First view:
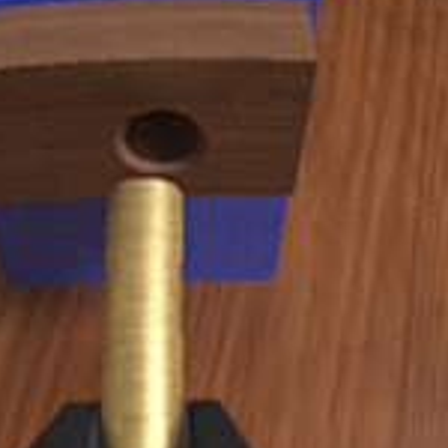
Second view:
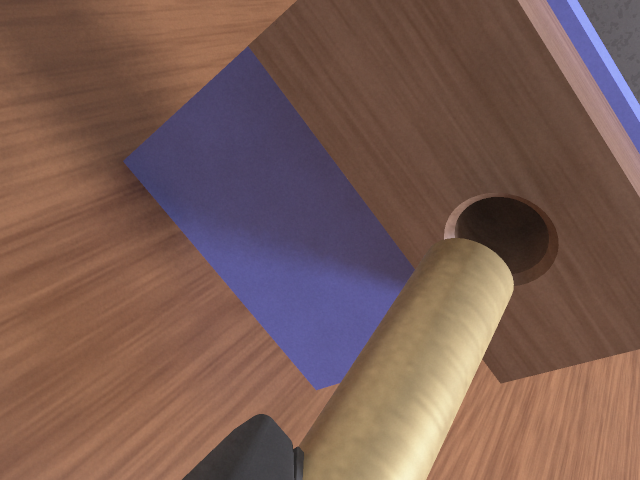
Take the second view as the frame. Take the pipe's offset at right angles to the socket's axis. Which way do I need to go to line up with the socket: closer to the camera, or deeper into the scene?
Deeper into the scene.

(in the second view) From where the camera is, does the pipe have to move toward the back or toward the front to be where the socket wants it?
back

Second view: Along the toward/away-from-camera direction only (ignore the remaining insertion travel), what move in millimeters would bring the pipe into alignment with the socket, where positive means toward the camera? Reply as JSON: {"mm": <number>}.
{"mm": -0.7}

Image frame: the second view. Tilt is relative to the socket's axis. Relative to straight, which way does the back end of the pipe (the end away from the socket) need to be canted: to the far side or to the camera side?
Camera side

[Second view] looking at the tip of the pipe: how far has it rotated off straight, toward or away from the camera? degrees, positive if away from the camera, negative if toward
-8°

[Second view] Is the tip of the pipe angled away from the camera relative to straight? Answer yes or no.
no

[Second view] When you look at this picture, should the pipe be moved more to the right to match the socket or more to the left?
right

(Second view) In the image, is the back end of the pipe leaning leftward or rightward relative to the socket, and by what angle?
Leftward, 8°
